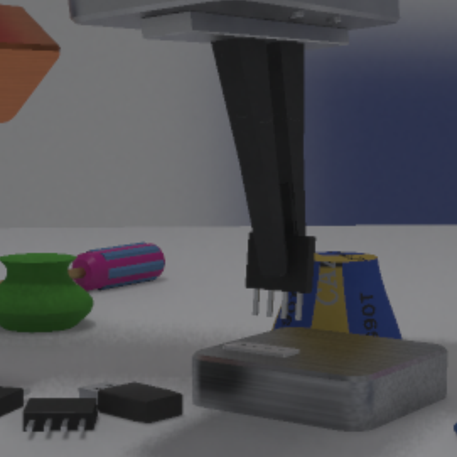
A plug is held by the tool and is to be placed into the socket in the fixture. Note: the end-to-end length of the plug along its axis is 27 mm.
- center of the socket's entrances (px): (261, 347)
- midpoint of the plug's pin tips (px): (276, 317)
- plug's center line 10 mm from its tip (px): (278, 287)
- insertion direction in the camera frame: [-0.01, 0.98, 0.18]
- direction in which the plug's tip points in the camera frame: [-0.07, 0.99, 0.10]
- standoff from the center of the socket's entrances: 10.6 mm
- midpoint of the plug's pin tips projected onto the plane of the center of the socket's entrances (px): (276, 349)
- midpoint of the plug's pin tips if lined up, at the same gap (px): (261, 316)
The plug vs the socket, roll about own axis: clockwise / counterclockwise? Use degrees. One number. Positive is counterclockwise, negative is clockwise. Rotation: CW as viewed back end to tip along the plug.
11
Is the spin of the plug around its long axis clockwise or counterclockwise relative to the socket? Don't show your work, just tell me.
counterclockwise
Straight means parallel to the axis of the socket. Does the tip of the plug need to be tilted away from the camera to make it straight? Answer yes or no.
yes
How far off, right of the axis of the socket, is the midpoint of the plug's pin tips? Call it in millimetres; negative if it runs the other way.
5.0
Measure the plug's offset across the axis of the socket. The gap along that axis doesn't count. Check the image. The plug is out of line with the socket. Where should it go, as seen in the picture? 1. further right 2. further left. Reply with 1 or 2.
2
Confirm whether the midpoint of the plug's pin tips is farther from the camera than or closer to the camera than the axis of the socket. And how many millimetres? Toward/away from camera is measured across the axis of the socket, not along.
Can't tell exactly from this view: somewhere between 10.0 mm closer and 2.0 mm farther. A closer look or another angle would help.
